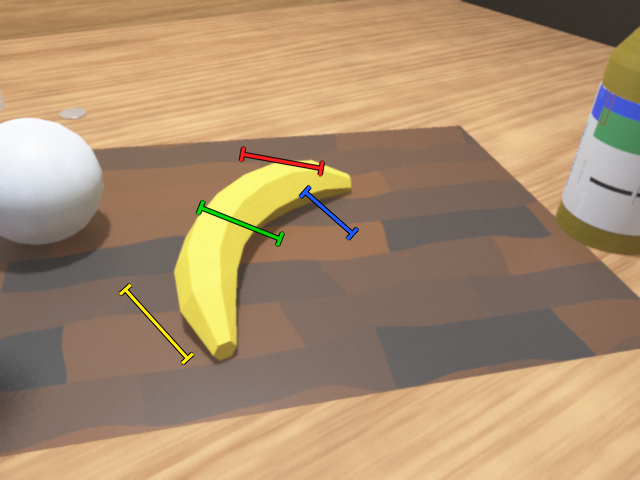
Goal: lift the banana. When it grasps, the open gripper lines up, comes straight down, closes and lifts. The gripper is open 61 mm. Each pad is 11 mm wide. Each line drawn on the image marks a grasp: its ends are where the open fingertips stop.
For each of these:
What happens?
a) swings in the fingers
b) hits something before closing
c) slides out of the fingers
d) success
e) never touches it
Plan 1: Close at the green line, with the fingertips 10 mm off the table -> d
